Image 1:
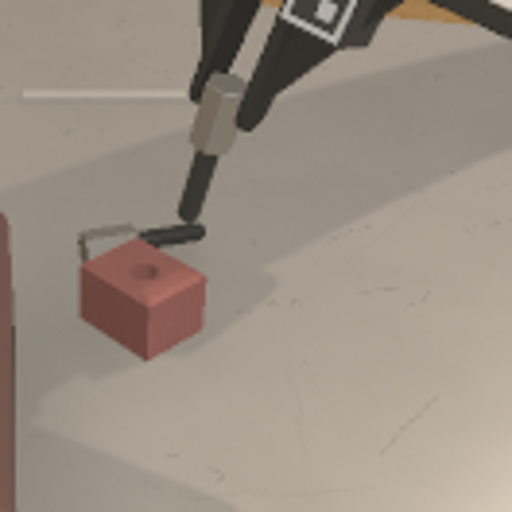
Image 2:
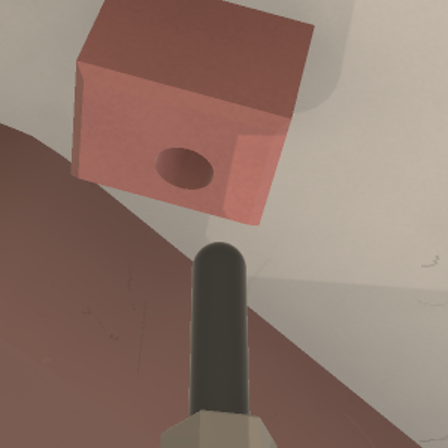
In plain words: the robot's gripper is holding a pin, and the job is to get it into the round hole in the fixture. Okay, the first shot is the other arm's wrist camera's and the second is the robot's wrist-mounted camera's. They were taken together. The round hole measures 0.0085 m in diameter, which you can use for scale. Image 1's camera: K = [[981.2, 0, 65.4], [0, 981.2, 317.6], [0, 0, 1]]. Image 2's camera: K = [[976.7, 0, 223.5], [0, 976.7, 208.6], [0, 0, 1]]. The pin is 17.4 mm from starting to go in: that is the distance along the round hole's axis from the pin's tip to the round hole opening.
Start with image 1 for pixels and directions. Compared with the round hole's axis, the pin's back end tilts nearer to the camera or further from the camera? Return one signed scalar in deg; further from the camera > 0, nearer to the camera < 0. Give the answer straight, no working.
-6
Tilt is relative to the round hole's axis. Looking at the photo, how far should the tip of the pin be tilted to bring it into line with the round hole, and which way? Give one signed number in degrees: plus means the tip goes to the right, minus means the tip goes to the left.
11°
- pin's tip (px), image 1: (186, 220)
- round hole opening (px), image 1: (143, 271)
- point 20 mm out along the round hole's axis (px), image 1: (146, 210)
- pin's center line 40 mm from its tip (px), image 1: (226, 93)
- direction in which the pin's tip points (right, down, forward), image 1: [-0.17, 0.72, 0.67]
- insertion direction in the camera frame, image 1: [0.01, 0.81, 0.59]
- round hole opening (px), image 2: (184, 169)
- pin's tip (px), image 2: (219, 248)
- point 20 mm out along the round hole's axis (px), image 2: (146, 283)
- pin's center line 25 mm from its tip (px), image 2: (219, 434)
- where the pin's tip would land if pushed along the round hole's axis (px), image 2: (247, 146)
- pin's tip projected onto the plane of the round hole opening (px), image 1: (182, 272)
